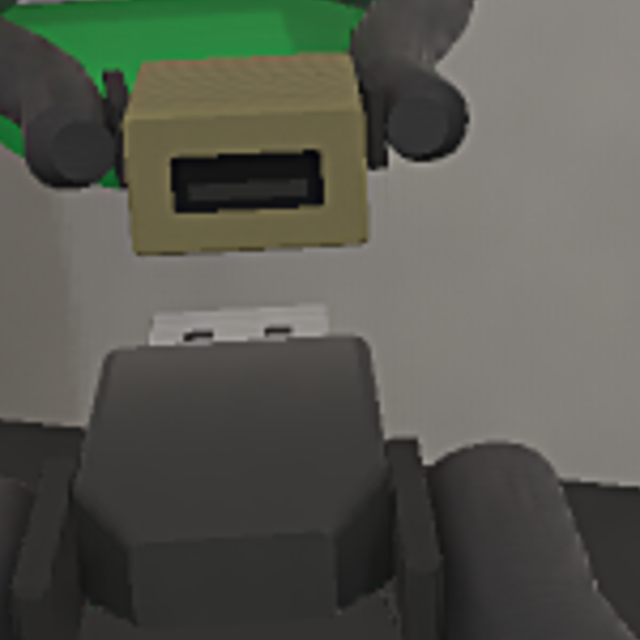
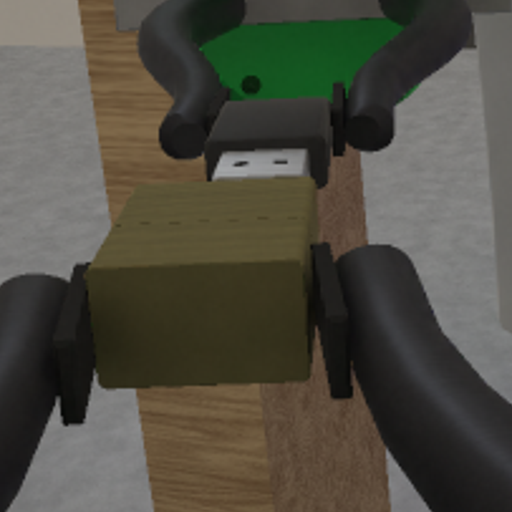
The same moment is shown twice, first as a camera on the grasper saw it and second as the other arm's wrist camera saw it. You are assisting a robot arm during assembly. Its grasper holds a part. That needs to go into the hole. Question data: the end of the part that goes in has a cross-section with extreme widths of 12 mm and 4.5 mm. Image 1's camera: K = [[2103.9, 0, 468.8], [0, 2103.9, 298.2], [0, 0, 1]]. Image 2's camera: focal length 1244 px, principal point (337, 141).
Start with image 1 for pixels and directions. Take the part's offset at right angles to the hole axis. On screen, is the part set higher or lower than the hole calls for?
lower
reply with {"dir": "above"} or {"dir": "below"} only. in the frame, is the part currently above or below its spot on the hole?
{"dir": "below"}
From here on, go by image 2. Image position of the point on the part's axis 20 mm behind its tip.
(270, 149)
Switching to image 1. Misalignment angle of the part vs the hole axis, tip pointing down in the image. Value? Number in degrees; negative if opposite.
-0.1
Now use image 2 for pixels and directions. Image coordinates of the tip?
(258, 192)
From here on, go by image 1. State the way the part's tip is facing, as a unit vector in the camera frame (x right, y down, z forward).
[-0.09, -0.29, 0.95]
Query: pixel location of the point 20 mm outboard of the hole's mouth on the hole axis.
(245, 247)
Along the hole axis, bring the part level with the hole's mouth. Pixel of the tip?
(245, 237)
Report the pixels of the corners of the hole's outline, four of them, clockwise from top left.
(169, 157), (321, 149), (324, 206), (173, 214)
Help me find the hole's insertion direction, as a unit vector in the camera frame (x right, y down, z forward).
[-0.09, -0.29, 0.95]
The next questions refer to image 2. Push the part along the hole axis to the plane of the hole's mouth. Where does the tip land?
(236, 271)
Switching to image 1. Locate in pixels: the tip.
(241, 339)
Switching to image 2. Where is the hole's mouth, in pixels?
(228, 231)
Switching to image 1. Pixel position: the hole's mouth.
(247, 182)
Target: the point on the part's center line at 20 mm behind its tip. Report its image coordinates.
(238, 441)
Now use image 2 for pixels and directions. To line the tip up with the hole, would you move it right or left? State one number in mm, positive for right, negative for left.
-2
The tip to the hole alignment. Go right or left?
Left
